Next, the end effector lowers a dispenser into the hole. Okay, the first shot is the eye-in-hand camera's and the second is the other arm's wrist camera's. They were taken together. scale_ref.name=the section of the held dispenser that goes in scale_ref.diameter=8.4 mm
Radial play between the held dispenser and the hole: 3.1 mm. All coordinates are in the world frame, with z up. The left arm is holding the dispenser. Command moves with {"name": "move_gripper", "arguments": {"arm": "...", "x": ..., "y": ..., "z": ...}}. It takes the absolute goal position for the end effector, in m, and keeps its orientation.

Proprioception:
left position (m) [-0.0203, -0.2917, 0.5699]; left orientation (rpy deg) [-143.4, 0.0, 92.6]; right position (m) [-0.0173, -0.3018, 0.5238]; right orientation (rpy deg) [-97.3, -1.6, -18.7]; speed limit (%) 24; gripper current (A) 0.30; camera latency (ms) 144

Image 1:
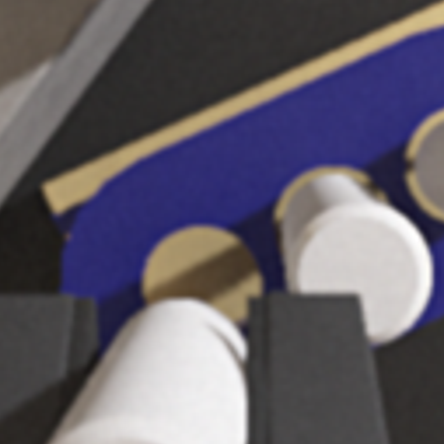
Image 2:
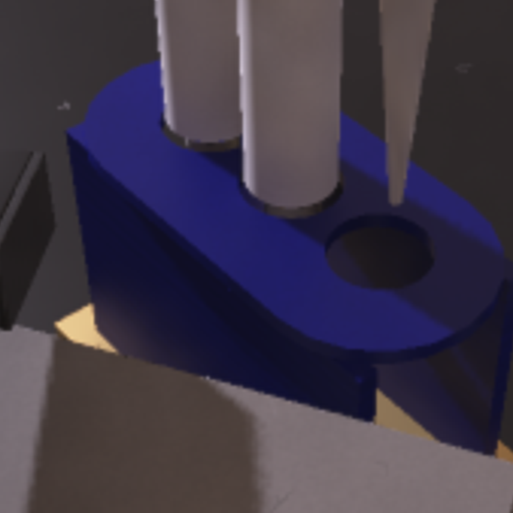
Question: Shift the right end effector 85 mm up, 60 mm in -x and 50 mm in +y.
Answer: {"name": "move_gripper", "arguments": {"arm": "right", "x": -0.0773, "y": -0.2518, "z": 0.6088}}
